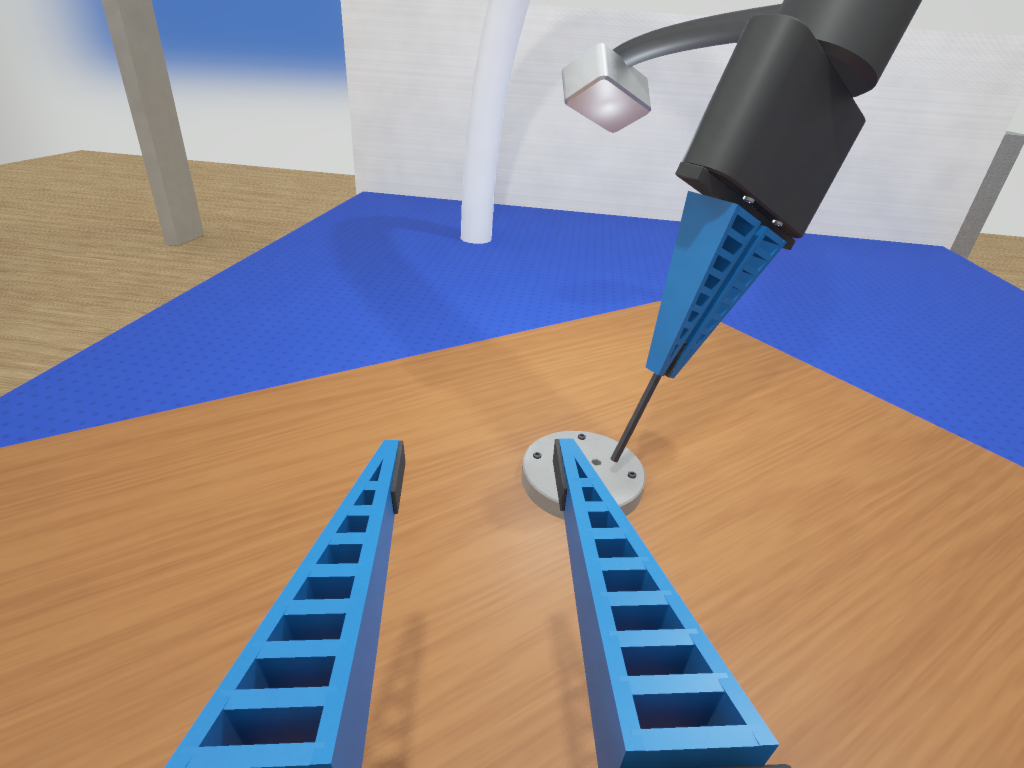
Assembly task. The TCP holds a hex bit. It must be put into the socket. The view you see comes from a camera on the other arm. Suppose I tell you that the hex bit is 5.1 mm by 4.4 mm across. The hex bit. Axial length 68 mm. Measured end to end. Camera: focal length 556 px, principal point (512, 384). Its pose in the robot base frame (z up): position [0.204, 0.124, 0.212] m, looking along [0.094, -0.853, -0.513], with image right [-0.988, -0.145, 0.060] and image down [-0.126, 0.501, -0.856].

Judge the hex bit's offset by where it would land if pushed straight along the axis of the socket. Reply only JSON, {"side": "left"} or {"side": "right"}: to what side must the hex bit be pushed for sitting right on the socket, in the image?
{"side": "left"}
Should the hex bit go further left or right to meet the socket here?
left
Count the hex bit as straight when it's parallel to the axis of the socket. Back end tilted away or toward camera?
away
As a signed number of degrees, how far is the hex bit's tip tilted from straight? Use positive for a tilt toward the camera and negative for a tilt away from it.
+19°
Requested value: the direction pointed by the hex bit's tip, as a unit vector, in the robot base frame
[0.30, 0.28, -0.91]
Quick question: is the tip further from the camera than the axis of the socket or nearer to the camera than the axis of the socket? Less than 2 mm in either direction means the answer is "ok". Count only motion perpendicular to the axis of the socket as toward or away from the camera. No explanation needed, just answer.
Nearer
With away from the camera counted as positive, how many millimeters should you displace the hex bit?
9.0 mm
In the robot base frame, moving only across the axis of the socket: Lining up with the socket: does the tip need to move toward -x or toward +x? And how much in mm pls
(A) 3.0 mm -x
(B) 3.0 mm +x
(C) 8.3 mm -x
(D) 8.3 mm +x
D
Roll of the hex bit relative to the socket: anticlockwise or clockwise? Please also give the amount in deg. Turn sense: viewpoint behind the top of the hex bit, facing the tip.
Hard to tell from this view: probably between 18 degrees clockwise and 25 degrees anticlockwise. I'd look again from closer, or from another side.
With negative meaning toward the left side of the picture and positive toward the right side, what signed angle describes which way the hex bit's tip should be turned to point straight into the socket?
+15°
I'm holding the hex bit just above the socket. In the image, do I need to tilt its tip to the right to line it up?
Yes
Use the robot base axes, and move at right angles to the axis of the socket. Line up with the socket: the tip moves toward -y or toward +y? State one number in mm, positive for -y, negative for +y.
+9.9
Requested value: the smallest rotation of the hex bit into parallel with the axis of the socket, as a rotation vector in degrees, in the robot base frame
[-16, 17, 0]
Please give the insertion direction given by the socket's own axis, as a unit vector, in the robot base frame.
[0.00, 0.00, -1.00]
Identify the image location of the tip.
(613, 460)
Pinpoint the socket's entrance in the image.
(596, 461)
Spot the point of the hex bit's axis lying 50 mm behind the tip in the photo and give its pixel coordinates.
(654, 380)
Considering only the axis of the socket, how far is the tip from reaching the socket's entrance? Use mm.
10.3 mm
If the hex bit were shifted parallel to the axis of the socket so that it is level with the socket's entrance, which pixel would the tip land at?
(611, 474)
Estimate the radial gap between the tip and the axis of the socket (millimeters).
12.9 mm
